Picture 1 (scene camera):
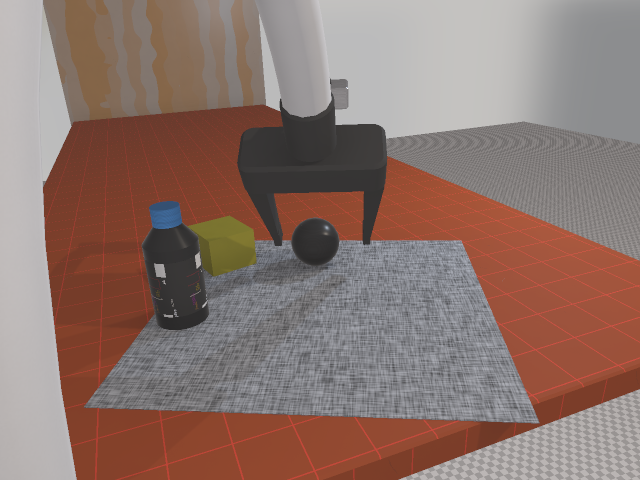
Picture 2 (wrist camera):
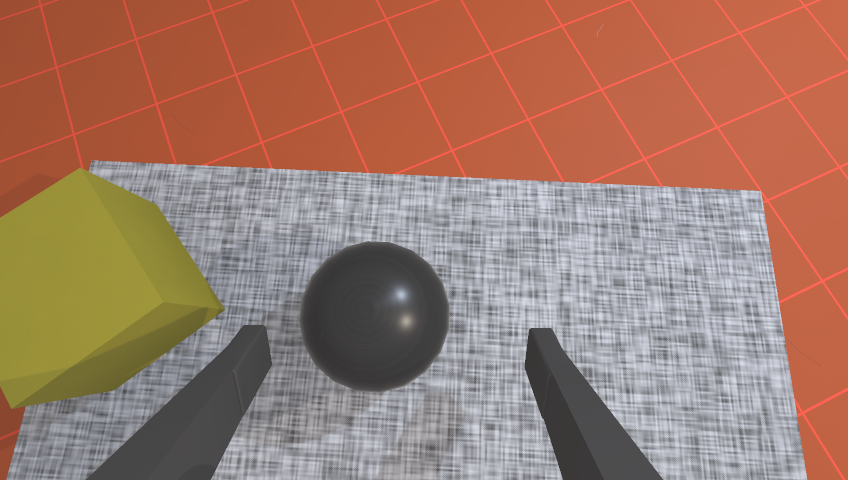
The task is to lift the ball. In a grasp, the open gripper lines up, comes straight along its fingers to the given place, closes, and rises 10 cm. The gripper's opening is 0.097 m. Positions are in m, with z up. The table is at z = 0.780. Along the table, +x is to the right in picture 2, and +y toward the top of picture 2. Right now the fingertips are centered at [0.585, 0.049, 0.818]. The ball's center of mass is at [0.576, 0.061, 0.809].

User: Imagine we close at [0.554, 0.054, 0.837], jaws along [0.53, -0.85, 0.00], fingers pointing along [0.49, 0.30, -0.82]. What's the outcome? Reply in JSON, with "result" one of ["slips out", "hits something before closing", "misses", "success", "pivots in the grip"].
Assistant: {"result": "misses"}
